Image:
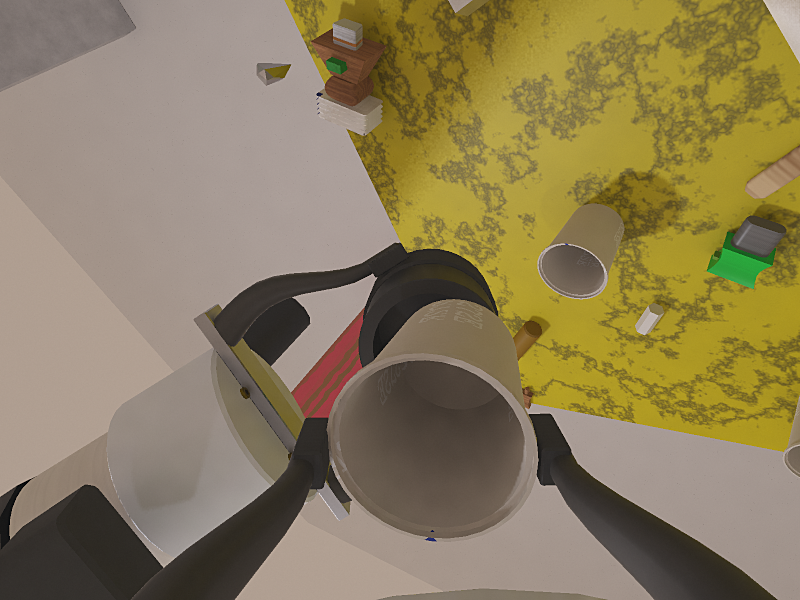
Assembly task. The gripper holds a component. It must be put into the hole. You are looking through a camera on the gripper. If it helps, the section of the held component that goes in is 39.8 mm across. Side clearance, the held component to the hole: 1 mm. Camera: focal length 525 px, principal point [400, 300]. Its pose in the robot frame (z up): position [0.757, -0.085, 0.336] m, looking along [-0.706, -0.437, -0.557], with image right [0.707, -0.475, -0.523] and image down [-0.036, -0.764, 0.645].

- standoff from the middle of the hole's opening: 15.1 mm

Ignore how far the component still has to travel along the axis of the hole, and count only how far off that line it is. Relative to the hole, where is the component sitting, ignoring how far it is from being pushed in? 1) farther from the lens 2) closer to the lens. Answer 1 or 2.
2

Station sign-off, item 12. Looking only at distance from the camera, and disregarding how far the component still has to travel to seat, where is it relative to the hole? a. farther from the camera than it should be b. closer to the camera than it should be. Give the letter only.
b

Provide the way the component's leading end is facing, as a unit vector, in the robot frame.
[-0.50, -0.29, -0.81]

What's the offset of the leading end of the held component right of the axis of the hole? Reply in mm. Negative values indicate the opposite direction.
8.4
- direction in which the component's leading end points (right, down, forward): [0.21, -0.29, 0.94]

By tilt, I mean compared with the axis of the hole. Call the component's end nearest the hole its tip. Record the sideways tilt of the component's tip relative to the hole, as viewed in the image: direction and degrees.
Right, 9.0°

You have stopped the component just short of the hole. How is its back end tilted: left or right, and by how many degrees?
Left, 9.0°
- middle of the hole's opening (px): [430, 349]

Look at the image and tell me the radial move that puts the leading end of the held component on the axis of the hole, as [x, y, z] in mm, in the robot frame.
[-6.9, 0.8, 5.5]
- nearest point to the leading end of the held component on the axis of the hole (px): [430, 365]
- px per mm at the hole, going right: 2.8
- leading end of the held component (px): [455, 356]

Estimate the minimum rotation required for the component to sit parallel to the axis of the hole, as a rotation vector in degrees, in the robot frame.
[2, 8, -4]
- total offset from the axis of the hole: 8.9 mm
